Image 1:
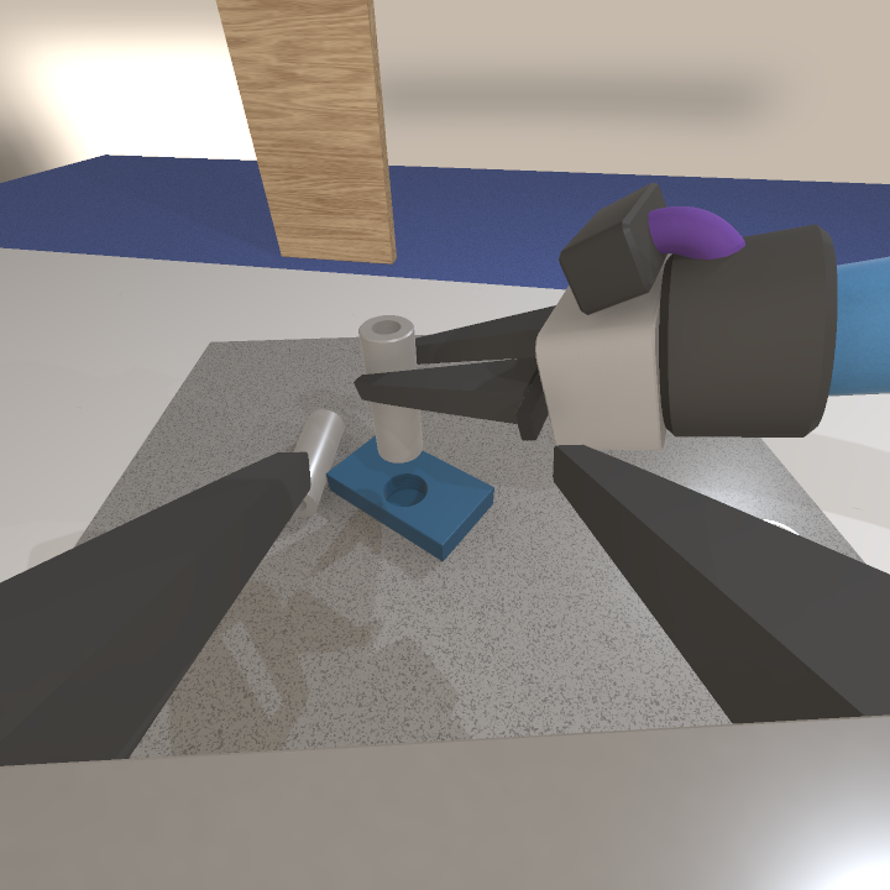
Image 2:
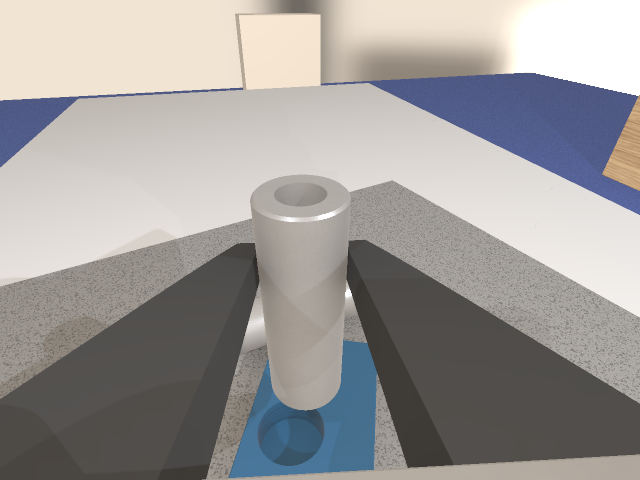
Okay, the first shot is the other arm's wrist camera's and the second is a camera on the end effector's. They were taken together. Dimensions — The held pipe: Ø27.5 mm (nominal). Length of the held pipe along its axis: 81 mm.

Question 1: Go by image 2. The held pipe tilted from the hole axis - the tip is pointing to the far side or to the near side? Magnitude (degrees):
0 degrees
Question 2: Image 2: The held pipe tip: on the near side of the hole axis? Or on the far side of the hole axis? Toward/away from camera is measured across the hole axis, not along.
far side
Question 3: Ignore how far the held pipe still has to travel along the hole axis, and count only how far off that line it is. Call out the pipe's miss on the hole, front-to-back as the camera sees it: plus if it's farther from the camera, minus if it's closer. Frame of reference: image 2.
+4.5 mm
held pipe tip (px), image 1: (400, 447)
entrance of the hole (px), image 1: (405, 489)
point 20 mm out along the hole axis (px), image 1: (402, 467)
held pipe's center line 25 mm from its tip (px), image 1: (396, 415)
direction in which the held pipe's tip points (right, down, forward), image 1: [0.01, 0.74, 0.68]
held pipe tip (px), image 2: (306, 377)
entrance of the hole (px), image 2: (291, 430)
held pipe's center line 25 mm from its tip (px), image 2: (304, 334)
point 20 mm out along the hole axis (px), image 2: (289, 403)
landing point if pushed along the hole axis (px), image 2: (307, 418)
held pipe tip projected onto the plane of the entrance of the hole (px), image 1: (404, 480)
